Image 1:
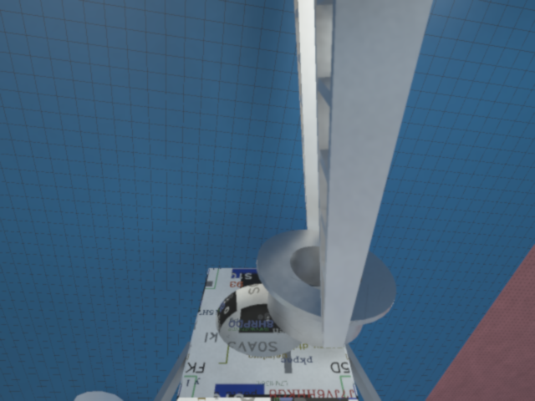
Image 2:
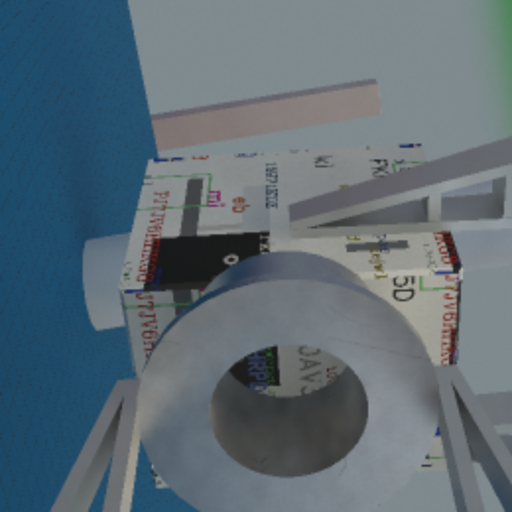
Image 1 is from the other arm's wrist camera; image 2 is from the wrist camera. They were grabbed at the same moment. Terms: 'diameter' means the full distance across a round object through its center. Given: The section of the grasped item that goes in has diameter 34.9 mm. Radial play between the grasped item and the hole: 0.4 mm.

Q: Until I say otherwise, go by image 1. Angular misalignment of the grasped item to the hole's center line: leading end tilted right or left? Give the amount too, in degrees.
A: 9 degrees left
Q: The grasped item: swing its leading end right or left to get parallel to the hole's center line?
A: right
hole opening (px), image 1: (264, 315)
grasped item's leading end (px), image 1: (314, 307)
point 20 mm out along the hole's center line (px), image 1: (263, 272)
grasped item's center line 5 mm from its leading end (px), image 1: (317, 296)
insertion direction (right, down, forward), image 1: [0.00, 0.89, 0.45]
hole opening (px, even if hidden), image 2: (289, 393)
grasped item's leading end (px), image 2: (286, 338)
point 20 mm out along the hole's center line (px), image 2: (292, 489)
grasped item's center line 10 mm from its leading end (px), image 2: (288, 376)
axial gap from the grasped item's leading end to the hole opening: 4.4 mm
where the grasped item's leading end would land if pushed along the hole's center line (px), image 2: (286, 320)
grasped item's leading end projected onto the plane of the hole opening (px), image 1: (313, 316)
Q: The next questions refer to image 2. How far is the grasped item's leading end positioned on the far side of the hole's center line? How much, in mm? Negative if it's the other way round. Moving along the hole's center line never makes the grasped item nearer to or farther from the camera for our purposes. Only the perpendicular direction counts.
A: -18.3
